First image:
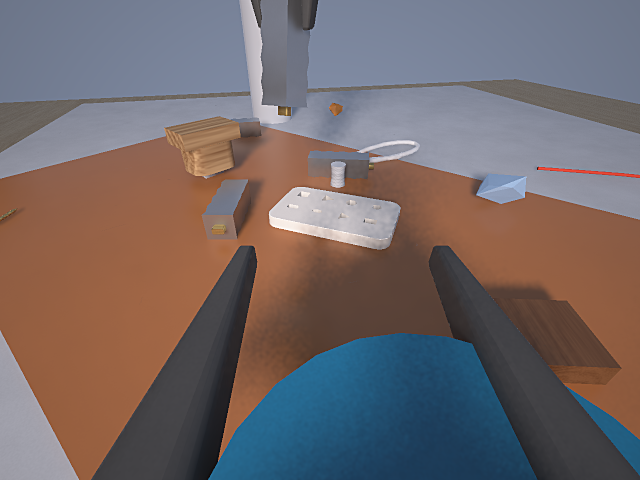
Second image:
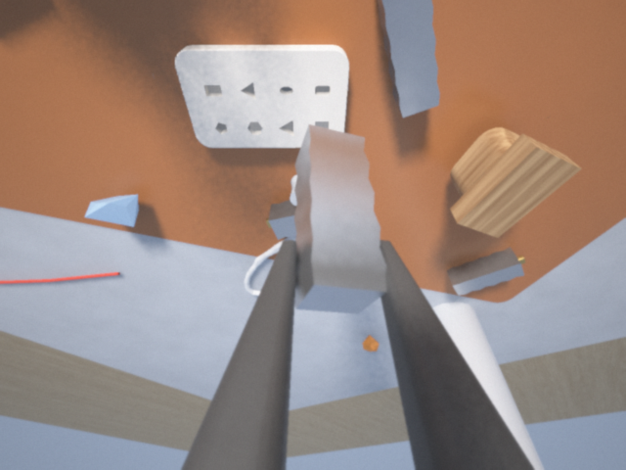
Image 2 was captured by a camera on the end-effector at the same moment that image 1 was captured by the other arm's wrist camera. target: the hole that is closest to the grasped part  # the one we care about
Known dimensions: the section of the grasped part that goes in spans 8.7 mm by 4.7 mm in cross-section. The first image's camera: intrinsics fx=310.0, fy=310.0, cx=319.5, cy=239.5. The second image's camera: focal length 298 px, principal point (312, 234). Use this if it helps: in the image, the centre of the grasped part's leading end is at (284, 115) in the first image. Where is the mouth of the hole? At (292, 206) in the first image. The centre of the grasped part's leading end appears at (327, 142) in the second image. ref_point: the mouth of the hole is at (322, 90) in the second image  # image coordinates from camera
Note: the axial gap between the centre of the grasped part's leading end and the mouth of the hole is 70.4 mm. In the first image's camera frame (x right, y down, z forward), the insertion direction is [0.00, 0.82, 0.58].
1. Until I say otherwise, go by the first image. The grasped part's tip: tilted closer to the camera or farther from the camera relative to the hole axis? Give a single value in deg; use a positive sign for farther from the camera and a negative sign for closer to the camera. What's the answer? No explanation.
-11
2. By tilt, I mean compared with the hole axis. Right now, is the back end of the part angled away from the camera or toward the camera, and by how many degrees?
Away from the camera, 11 degrees
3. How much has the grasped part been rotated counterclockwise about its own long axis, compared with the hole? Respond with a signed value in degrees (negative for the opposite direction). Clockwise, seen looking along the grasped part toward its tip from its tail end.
-16
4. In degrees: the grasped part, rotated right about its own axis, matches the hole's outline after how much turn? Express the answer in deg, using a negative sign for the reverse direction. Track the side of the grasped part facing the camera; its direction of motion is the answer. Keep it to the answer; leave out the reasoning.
+16
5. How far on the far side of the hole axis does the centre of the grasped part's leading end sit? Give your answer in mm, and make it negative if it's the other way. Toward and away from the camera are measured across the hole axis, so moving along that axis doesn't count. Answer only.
-5
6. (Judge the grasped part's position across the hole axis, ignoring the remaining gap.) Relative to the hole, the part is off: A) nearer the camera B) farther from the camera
A
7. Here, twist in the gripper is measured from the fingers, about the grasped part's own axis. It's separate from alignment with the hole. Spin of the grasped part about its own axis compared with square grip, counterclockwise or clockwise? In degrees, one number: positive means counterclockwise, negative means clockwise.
-17
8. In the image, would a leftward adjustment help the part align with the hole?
No
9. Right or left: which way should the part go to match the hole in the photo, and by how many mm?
Right, 2 mm
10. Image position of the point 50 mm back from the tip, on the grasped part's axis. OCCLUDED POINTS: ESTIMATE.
(285, 24)
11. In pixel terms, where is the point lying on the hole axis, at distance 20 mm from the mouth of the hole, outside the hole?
(291, 183)
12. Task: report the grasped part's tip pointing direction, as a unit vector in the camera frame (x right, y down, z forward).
[-0.06, 0.92, 0.40]
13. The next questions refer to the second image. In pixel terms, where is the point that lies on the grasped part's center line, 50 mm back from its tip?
(335, 252)
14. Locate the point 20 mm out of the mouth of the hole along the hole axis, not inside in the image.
(323, 104)
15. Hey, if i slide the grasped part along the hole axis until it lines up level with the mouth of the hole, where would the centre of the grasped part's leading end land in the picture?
(322, 81)
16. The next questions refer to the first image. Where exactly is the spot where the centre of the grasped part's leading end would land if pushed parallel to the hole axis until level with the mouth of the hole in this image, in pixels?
(290, 209)
